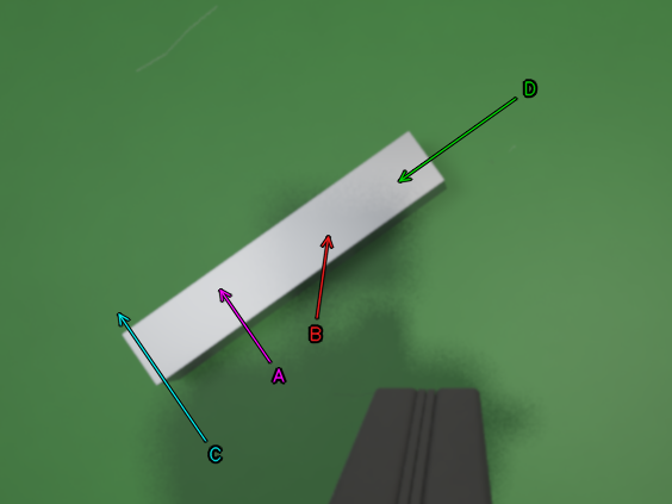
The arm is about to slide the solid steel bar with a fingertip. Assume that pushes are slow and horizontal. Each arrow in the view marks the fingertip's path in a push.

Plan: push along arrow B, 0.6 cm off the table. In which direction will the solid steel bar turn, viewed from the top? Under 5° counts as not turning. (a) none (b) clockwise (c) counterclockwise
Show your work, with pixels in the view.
The push goes from (317, 317) to (328, 237).
In the view, it goes mostly up.
The center of mass is at (291, 258).
The push's line passes right of the center of mass.
Pushing up, right of the center of mass, turns it counterclockwise.
Answer: c
